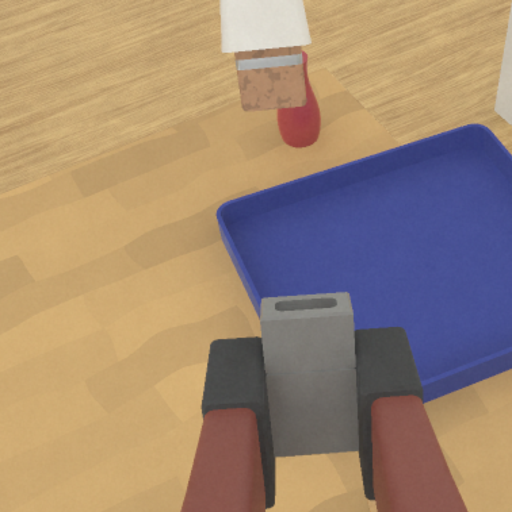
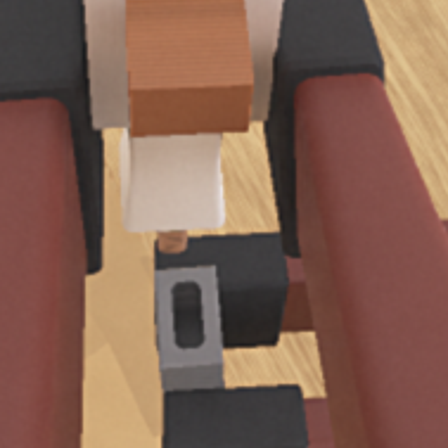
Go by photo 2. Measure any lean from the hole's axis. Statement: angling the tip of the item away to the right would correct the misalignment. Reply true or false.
true
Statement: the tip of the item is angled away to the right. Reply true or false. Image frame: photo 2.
false
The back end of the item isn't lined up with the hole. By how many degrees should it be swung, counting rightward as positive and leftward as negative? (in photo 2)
-3°
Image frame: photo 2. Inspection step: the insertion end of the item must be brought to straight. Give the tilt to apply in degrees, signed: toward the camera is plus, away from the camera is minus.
2°
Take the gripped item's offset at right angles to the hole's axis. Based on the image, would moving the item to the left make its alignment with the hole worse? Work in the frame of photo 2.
Yes
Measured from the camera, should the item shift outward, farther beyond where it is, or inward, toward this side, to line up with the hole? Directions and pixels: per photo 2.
Outward
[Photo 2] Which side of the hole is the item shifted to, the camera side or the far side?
The camera side, 2.1 mm.
